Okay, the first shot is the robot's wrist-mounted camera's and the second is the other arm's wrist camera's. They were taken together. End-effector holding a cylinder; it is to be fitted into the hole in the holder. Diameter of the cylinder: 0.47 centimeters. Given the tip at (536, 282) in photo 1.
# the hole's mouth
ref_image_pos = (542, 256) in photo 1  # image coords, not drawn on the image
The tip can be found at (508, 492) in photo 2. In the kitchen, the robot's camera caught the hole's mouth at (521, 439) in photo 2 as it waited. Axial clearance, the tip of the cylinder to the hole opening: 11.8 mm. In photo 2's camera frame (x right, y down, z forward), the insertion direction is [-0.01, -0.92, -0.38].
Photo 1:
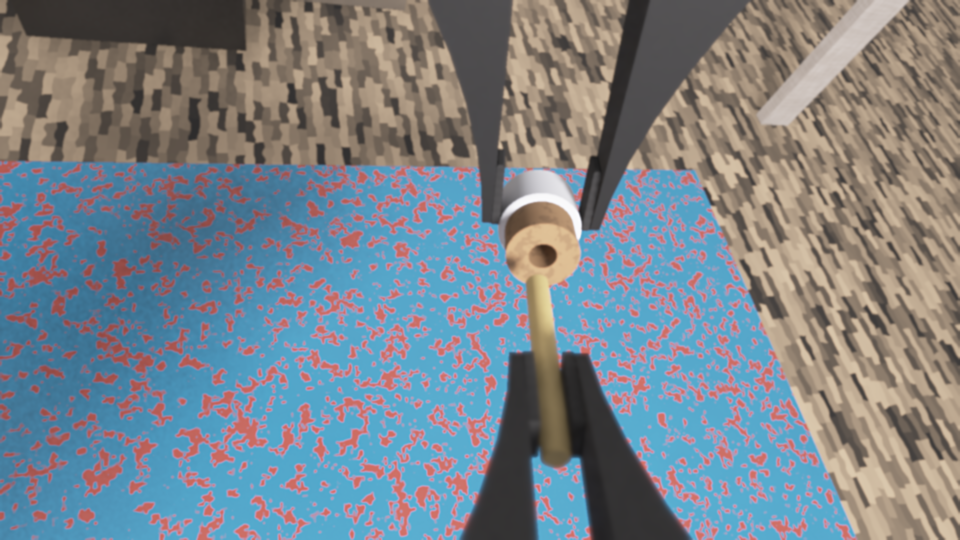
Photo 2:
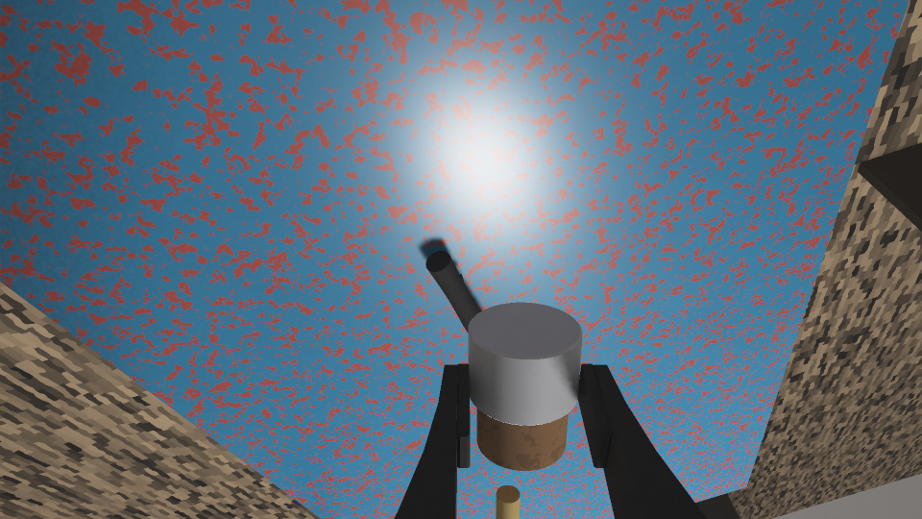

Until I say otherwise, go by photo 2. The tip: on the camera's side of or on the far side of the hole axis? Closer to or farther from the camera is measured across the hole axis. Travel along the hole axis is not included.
Camera's side
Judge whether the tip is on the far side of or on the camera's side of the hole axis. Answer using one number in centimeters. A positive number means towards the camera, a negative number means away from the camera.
0.1
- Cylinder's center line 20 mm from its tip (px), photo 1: (543, 347)
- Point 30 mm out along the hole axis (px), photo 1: (554, 346)
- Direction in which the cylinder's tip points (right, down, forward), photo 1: [0.01, -0.57, 0.82]
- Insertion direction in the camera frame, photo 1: [0.01, -0.57, 0.82]
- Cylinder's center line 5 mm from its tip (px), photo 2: (507, 512)
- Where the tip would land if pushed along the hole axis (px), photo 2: (509, 443)
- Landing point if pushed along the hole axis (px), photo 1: (533, 251)
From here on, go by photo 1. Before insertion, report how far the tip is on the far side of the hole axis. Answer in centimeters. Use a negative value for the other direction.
-0.2
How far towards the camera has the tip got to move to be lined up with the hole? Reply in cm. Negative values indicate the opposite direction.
-0.2
